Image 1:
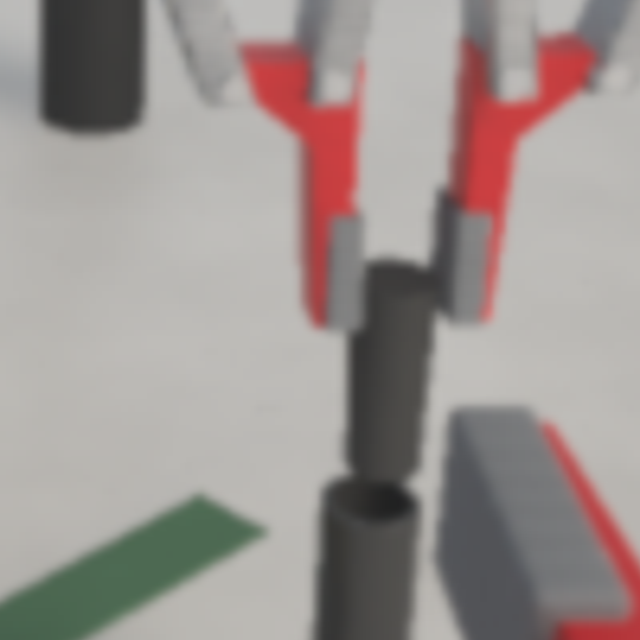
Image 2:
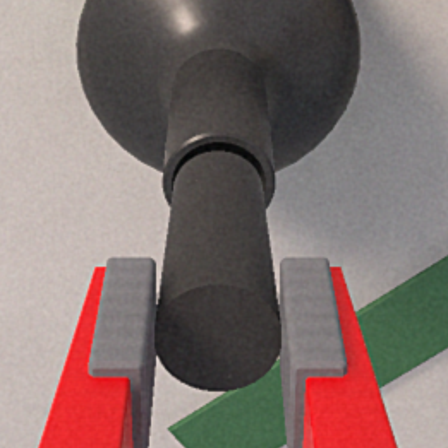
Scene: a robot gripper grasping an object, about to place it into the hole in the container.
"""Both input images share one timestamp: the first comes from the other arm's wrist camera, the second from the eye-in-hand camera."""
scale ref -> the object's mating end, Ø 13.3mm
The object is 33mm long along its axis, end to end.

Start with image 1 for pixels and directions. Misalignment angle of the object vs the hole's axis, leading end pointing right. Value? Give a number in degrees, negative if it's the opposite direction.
0.0
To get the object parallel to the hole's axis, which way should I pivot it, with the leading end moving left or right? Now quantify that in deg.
0.0 degrees
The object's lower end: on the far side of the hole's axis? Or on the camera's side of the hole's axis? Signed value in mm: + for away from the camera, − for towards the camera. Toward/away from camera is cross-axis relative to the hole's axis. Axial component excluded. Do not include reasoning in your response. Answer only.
-3.8
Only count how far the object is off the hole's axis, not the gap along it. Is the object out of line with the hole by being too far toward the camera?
Yes
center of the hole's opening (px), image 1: [371, 498]
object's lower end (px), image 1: [382, 462]
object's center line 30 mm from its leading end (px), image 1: [393, 296]
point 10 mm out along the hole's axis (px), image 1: [374, 445]
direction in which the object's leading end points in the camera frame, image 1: [0.01, 0.95, 0.31]
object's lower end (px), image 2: [217, 191]
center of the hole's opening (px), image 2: [218, 184]
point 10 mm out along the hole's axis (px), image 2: [219, 218]
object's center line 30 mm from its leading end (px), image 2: [217, 320]
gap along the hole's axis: 9.4 mm
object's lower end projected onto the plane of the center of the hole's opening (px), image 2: [217, 160]
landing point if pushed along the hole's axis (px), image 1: [378, 511]
